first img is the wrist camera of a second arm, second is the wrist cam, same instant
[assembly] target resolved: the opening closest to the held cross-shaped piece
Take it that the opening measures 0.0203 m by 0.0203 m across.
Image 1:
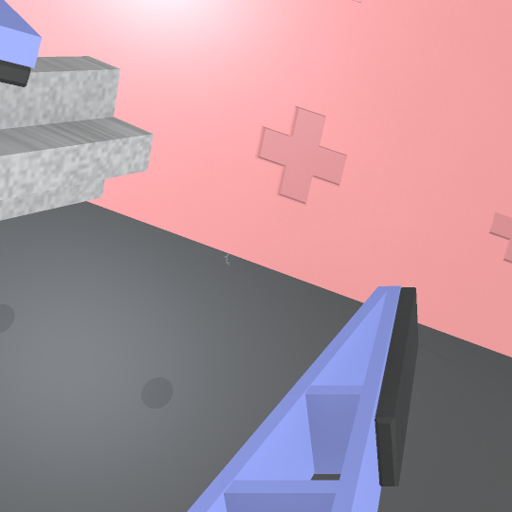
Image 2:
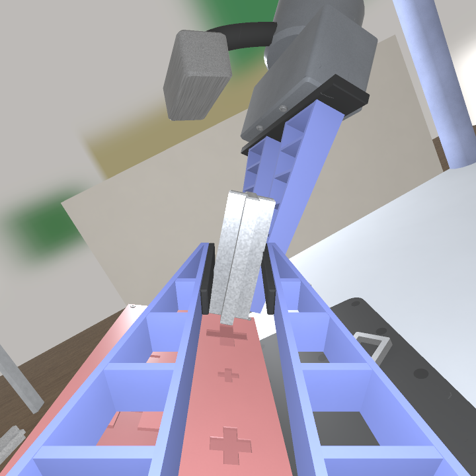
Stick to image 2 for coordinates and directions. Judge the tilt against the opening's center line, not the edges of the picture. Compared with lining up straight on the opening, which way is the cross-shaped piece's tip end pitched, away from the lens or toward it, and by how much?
Away from the lens, 5°

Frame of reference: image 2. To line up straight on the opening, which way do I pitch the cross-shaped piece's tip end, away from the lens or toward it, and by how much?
Toward the lens, 5°

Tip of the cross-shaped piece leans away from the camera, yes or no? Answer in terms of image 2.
Yes

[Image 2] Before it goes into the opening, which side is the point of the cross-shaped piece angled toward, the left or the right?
It's angled toward the left.

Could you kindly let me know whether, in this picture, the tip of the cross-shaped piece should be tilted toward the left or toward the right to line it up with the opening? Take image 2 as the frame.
The tip should be tilted toward the right.

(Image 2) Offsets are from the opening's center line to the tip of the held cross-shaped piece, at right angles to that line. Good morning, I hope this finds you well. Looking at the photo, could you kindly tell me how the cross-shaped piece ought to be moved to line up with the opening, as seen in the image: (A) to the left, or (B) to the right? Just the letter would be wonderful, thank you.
B

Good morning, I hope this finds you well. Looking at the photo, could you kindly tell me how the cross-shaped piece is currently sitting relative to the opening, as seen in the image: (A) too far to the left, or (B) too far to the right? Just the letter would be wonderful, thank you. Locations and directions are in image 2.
A

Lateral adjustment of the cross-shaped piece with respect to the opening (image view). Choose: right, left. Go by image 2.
Right

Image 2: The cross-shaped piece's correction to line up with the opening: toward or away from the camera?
Away

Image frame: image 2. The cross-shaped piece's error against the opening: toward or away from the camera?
Toward

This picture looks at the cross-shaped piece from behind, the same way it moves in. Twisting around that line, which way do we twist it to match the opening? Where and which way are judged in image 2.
Counterclockwise.

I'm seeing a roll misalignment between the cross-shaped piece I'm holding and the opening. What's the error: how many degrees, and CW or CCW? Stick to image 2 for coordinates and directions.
2° CW

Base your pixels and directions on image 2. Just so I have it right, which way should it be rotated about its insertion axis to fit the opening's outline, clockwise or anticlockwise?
Anticlockwise
